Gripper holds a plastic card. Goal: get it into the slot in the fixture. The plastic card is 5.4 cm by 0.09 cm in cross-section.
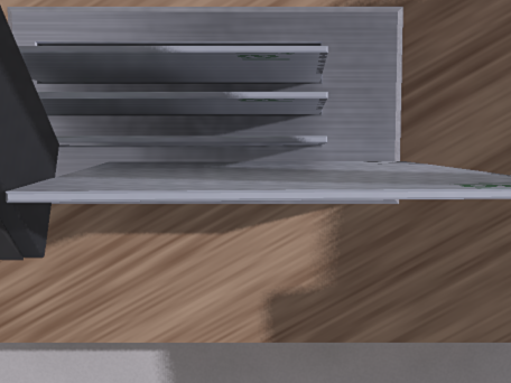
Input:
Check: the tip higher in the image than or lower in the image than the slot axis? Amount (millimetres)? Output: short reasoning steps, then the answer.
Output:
Tip at x=259, y=163, slot at x=178, y=46
Gap along the axis ≈ 11.4 mm
Pushed straight in, it lands at x=261, y=163
Its miss has a component of 116.4 px down in the image
Scale that way ≈ 5.31 px/mm
Offset = 116.4 / 5.31 = 21.9 mm
Answer: lower, 21.9 mm
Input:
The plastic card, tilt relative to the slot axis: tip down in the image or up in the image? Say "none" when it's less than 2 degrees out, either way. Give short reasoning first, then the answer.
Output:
Tip at x=259, y=163
50 mm back along its center line: x=282, y=176
If it were straight, that would be at x=240, y=170
The difference has a component of 6.3 px down in the image
At about 7.9 px/mm, that's 6.3 / 7.9 = 0.8 mm
Its back end leans asin(0.8 / 50) = 1° that way, so its tip points up in the image
Answer: none
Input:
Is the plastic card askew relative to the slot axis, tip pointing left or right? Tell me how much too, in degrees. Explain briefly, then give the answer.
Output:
Tip at x=259, y=163
50 mm back along its center line: x=282, y=176
If it were straight, that would be at x=240, y=170
The difference has a component of 41.8 px right
At about 7.81 px/mm, that's 41.8 / 7.81 = 5.4 mm
Its back end leans asin(5.4 / 50) = 6° that way, so its tip points left
Answer: left, 6 degrees
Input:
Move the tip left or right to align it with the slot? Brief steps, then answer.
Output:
Tip at x=259, y=163, slot at x=178, y=46
Gap along the axis ≈ 11.4 mm
Pushed straight in, it lands at x=261, y=163
Its miss has a component of 81.0 px right
Scale that way ≈ 5.17 px/mm
Offset = 81.0 / 5.17 = 15.7 mm
Answer: left
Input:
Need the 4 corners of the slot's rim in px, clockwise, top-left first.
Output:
x=41, y=43, x=315, y=43, x=315, y=50, x=42, y=50
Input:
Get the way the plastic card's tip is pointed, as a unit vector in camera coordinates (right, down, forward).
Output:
[-0.11, -0.20, 0.97]
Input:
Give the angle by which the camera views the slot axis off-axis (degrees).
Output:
10 degrees
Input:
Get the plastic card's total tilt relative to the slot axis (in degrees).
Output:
6 degrees
